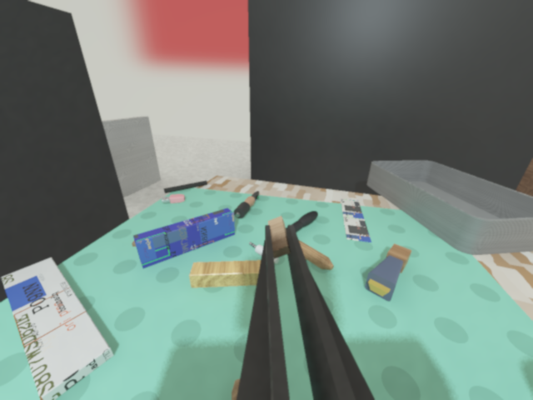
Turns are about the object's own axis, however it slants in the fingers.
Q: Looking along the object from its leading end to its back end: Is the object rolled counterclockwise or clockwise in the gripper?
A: clockwise
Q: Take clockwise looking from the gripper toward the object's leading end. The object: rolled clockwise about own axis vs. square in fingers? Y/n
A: no
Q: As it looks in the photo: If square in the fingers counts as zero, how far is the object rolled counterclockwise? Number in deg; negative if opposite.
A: +24
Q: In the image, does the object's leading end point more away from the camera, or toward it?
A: away
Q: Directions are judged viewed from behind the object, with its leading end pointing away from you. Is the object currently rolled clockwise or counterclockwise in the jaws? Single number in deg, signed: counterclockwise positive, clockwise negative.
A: +24
